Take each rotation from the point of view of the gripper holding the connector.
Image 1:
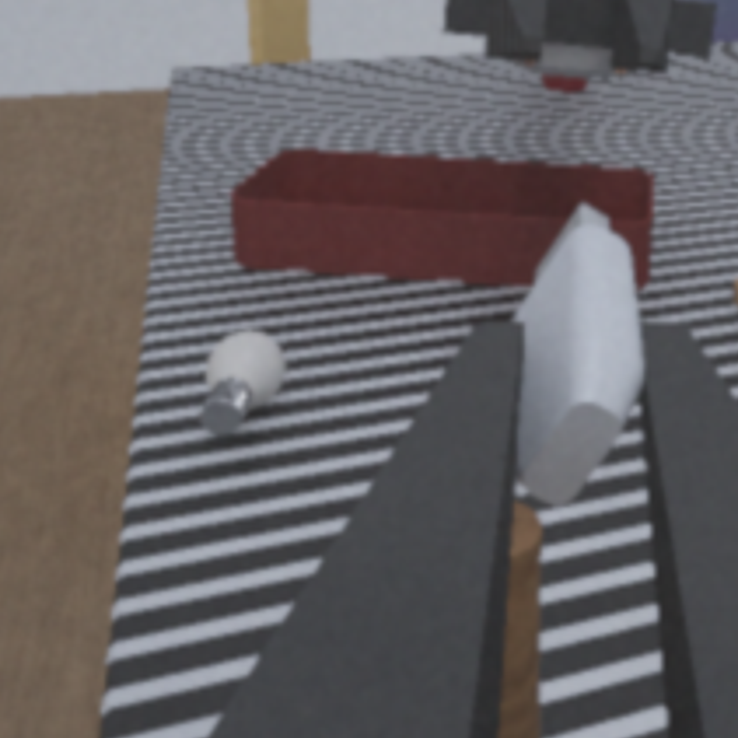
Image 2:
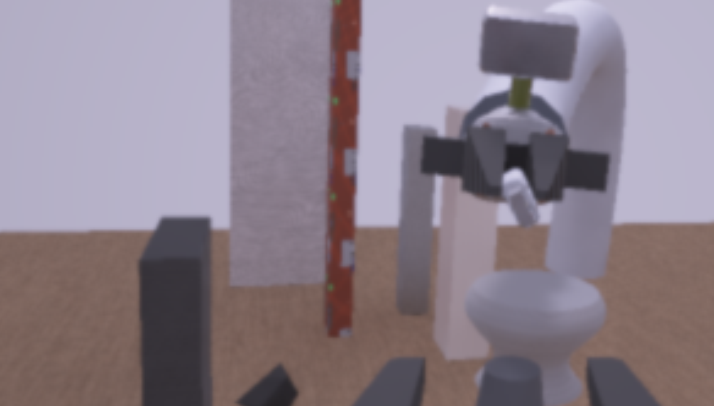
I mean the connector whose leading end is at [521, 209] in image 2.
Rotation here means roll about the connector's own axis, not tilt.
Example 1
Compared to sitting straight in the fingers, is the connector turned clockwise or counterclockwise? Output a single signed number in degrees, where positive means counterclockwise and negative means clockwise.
-32
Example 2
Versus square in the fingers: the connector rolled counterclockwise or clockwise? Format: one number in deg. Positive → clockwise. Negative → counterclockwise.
32
